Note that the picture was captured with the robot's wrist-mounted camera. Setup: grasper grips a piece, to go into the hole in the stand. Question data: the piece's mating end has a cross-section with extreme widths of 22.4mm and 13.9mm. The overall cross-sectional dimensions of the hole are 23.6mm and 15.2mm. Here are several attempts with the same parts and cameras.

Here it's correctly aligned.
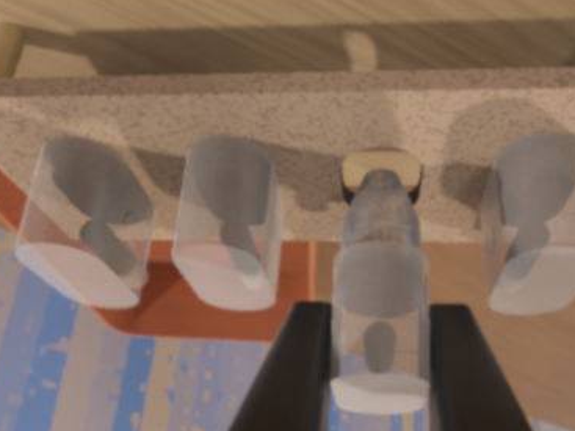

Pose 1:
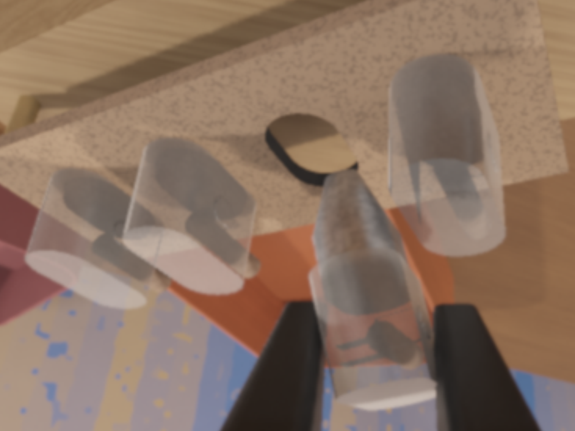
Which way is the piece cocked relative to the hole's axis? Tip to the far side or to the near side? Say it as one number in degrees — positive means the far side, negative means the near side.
-5

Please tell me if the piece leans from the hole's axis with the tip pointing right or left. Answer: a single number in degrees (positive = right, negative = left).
-15

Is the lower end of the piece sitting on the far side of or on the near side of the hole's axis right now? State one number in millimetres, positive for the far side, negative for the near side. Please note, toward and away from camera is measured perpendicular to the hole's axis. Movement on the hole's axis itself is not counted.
-4
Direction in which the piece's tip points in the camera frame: [-0.19, -0.92, 0.35]

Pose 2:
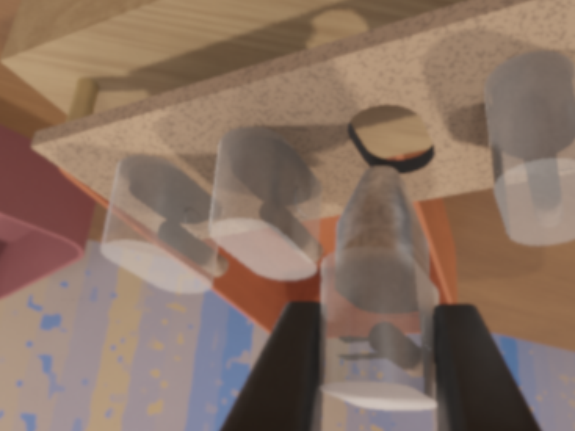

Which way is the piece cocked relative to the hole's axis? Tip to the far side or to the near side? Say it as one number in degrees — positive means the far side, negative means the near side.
-3

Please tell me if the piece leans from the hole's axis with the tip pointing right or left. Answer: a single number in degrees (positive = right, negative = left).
0

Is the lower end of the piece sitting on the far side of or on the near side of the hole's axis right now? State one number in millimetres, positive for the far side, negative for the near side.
-5
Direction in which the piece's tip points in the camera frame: [0.04, -0.94, 0.35]

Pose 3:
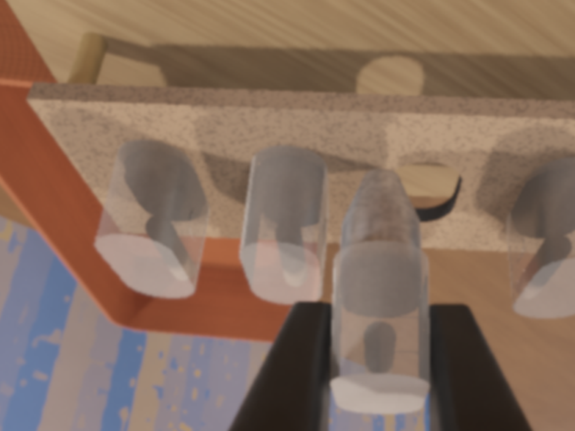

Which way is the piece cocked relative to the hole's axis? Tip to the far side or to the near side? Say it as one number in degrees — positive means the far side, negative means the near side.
-1

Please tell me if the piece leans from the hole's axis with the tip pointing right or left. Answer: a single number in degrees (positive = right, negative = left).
-1

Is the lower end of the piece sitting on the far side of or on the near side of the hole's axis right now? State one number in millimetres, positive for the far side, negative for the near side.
-12
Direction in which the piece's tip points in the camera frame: [0.04, -0.92, 0.40]

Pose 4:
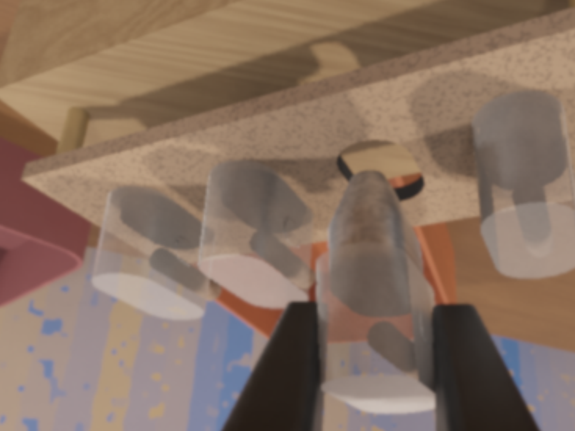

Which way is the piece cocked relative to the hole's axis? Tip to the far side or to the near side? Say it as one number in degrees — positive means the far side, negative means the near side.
1

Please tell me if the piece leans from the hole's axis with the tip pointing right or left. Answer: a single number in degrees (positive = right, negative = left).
-4

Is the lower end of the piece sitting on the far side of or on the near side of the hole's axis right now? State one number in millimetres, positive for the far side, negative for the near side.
-5
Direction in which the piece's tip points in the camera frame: [-0.02, -0.91, 0.41]

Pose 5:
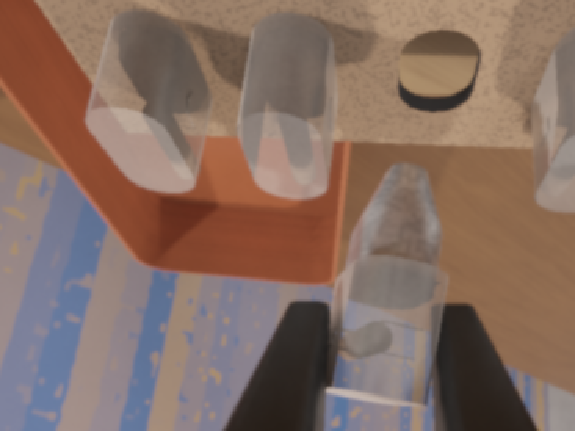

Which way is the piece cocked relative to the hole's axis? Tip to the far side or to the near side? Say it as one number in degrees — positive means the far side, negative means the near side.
-6

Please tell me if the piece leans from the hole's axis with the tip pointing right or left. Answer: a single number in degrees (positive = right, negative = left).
6

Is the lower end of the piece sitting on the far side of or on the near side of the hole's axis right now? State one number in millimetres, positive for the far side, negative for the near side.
0
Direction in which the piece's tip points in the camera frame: [0.19, -0.96, 0.23]

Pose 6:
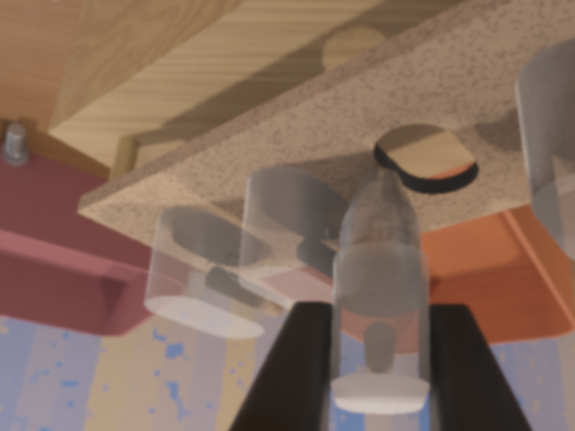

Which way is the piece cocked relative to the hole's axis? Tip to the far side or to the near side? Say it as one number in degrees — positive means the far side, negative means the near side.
0

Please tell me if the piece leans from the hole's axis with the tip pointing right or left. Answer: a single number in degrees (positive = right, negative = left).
0

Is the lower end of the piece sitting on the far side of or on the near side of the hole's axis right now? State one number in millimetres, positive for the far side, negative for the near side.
4
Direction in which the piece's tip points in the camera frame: [0.04, -0.92, 0.40]

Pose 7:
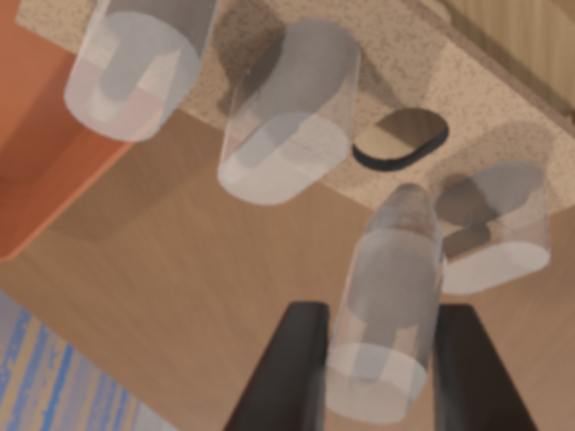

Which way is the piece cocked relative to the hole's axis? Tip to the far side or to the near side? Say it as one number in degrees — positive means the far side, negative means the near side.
8

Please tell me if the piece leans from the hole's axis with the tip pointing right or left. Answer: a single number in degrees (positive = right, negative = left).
7

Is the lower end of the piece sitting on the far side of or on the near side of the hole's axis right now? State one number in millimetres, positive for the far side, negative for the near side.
-3
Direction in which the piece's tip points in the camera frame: [0.24, -0.80, 0.55]
